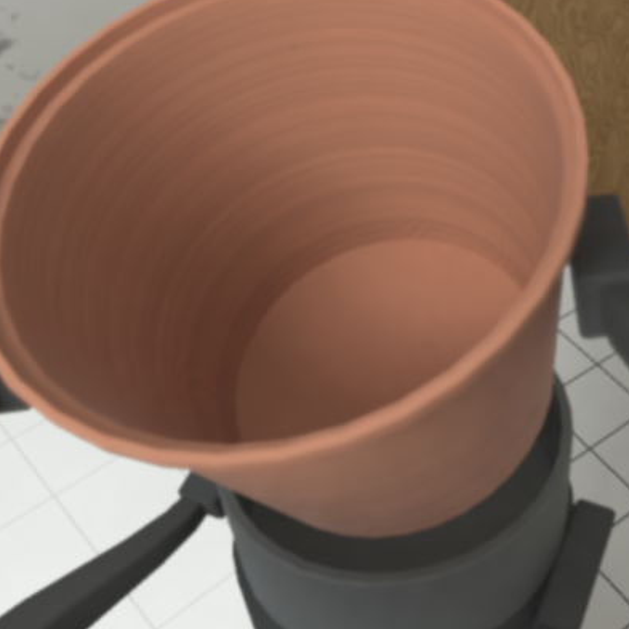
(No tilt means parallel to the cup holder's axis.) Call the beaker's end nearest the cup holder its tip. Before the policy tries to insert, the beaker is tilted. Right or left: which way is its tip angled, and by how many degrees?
Right, 10 degrees
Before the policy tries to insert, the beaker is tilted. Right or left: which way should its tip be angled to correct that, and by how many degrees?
Left, 10 degrees
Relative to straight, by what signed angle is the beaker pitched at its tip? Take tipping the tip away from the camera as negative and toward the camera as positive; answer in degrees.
-17°
